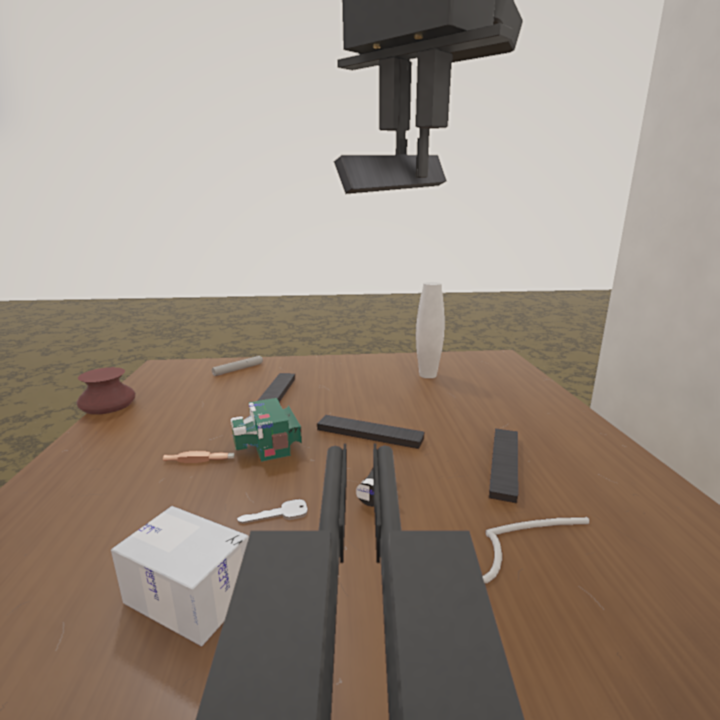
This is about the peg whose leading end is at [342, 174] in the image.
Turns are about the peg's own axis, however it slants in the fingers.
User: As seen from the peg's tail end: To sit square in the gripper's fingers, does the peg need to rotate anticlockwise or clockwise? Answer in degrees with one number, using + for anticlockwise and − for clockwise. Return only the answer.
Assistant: +27
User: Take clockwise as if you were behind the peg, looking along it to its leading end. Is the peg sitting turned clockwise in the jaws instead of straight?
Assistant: yes
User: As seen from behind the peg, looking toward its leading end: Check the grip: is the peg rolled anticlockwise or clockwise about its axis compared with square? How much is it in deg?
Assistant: clockwise, 27 degrees
